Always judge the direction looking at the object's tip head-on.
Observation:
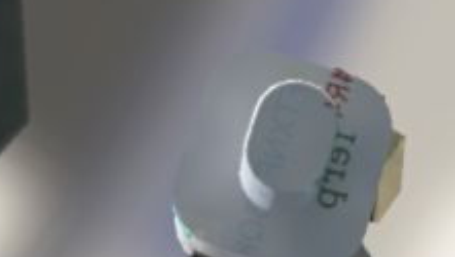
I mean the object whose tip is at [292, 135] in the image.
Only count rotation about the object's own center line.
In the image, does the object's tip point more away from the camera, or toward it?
toward
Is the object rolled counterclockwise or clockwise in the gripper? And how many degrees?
19.7° counterclockwise
